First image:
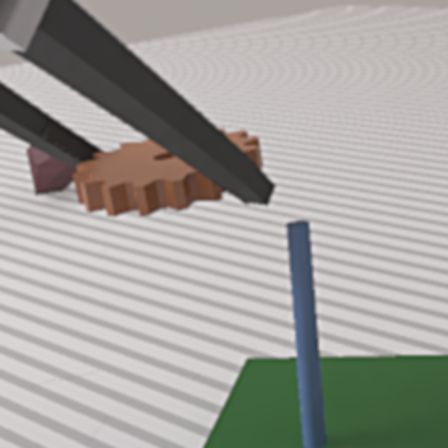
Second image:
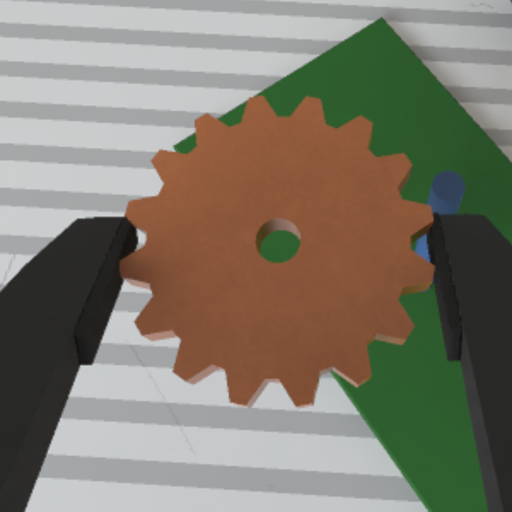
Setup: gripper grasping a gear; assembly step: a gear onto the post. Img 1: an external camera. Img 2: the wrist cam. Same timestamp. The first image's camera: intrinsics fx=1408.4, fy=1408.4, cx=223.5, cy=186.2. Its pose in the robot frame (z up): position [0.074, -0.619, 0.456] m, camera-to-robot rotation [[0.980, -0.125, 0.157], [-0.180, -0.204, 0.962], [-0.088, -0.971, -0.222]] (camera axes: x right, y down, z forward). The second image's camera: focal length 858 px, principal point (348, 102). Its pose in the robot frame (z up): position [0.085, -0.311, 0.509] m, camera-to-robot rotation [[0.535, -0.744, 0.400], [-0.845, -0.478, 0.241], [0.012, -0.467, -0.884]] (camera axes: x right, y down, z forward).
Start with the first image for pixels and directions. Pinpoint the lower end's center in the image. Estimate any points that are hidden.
(171, 184)
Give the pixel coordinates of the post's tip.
(297, 223)
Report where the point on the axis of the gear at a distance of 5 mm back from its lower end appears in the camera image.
(167, 165)
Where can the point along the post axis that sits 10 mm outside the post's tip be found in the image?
(294, 183)
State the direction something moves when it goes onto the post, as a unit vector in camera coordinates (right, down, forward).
[0.09, 0.97, 0.22]
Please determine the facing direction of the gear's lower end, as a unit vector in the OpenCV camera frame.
[0.17, 0.94, 0.29]
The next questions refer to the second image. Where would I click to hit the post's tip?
(448, 186)
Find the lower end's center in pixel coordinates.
(281, 251)
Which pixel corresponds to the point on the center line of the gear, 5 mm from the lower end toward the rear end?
(279, 244)
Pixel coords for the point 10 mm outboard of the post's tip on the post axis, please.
(455, 162)
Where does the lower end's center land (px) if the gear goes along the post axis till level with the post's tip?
(284, 270)
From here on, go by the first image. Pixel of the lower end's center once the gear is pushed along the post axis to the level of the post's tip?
(175, 223)
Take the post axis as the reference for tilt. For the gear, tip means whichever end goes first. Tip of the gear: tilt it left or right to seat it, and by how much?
Left by 4.7°
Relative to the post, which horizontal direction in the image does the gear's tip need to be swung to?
Left
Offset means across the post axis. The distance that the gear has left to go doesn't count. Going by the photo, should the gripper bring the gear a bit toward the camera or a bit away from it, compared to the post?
A bit toward the camera, 10.7 mm.
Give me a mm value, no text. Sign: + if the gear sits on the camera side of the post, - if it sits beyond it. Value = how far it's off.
-10.7
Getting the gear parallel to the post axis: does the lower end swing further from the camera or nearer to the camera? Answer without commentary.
nearer
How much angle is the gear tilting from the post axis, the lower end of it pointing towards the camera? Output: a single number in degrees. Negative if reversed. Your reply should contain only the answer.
-3.9
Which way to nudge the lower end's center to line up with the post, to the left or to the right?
right
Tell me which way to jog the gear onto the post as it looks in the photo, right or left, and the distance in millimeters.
Right, 29.9 millimeters
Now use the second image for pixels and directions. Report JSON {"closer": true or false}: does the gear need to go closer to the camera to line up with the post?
{"closer": false}
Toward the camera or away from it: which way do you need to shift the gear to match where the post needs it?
Away
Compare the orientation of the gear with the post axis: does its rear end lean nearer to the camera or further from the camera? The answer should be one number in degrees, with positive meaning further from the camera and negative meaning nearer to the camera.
-6.1
